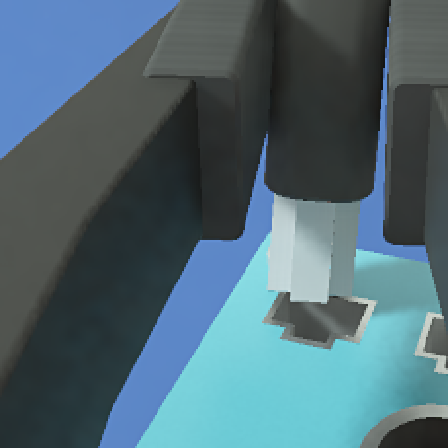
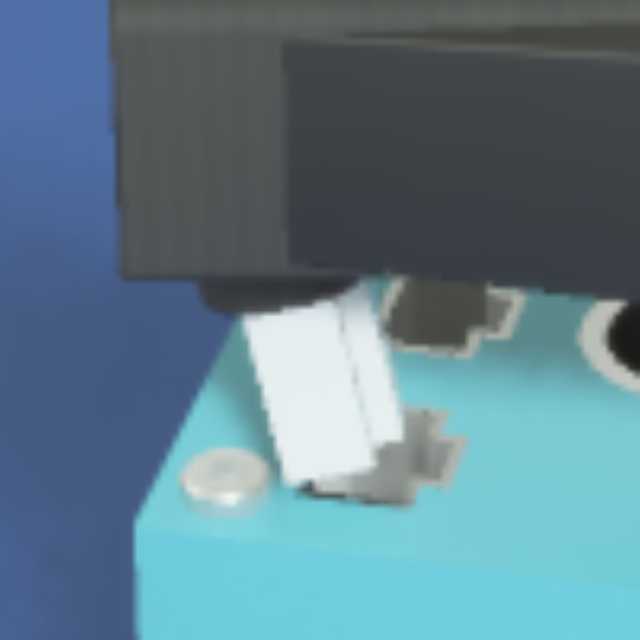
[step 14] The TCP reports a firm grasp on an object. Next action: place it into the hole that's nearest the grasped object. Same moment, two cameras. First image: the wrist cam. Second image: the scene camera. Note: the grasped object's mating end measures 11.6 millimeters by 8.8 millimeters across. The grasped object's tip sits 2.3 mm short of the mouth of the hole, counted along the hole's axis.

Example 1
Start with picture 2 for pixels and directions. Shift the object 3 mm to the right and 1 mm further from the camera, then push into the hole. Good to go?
Not yet. Tilt the object's tail end 12 deg to the right and 3 deg nearer to the camera, pivoting on its bottom. Roll it 14 deg clockwise, as seen from its tail end. Then make that move, and push it straight in.
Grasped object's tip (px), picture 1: [311, 283]
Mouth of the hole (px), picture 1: [320, 312]
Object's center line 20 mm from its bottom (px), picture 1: [322, 149]
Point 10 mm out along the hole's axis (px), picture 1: [320, 253]
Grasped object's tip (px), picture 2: [331, 439]
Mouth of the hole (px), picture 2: [374, 452]
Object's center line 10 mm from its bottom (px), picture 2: [302, 324]
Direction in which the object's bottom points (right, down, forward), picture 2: [0.18, 0.86, 0.47]
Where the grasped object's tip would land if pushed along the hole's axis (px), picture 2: [332, 464]
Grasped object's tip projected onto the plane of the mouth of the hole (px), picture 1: [311, 296]
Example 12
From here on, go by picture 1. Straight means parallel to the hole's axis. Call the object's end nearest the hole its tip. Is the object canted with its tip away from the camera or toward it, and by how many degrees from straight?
Tip toward the camera, 11°
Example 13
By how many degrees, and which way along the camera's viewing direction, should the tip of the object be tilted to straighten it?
11° away from the camera
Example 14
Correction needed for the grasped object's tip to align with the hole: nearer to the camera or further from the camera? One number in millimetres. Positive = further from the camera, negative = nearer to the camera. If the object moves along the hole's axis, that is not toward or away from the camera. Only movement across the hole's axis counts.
-3
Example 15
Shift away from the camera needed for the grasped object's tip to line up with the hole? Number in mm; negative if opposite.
-3
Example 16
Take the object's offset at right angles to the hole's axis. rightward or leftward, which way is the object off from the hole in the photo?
leftward
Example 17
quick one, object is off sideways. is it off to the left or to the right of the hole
to the left
